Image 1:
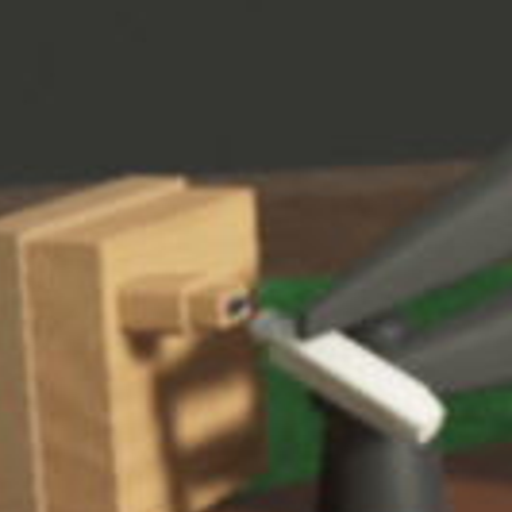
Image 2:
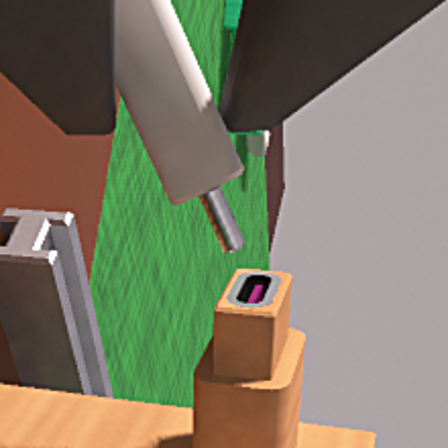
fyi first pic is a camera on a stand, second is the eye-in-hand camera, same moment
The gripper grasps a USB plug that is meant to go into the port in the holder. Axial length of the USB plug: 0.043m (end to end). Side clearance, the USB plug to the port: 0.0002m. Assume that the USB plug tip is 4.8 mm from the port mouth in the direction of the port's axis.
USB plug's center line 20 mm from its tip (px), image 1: [336, 368]
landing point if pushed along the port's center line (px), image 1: [235, 318]
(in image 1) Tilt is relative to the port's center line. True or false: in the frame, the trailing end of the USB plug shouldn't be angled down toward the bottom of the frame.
True
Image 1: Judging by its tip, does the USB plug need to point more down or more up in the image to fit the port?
down
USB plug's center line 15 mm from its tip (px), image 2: [176, 119]
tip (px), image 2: [233, 246]
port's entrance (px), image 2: [254, 289]
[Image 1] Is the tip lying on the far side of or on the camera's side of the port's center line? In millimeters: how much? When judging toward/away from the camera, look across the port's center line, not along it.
0.5 mm to the far side
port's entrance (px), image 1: [235, 306]
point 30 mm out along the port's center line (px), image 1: [371, 310]
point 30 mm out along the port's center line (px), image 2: [268, 3]
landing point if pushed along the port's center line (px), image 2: [232, 286]
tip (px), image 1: [257, 319]
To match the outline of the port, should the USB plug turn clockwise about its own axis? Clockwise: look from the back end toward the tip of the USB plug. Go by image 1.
yes
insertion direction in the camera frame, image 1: [-0.95, -0.04, 0.31]
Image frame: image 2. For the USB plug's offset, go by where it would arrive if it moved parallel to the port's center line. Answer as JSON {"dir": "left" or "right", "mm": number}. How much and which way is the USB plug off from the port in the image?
{"dir": "left", "mm": 2.5}
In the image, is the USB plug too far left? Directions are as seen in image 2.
Yes
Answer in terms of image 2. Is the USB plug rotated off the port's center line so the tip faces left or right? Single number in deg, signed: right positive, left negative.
26.2
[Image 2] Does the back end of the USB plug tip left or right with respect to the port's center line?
left
